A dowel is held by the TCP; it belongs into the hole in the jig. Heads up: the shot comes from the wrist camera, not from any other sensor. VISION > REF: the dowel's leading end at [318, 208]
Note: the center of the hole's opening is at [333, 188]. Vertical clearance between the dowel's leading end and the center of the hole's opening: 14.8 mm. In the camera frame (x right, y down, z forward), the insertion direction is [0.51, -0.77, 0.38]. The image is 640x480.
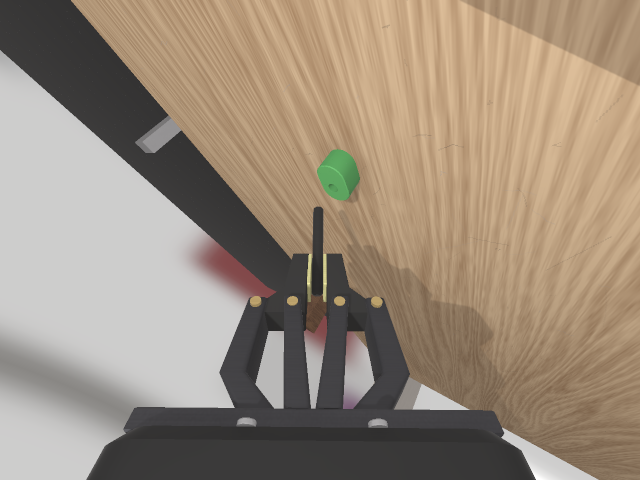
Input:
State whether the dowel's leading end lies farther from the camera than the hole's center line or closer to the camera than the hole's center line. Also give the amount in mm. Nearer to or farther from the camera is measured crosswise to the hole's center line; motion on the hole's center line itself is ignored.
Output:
4.1 mm farther

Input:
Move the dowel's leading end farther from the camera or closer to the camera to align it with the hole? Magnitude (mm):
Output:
4.1 mm closer

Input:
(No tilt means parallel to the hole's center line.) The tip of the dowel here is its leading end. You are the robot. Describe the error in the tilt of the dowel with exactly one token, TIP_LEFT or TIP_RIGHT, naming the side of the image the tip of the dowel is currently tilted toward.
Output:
TIP_LEFT
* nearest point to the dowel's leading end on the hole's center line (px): [320, 205]
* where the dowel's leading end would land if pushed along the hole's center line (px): [330, 190]
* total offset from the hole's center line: 4.1 mm
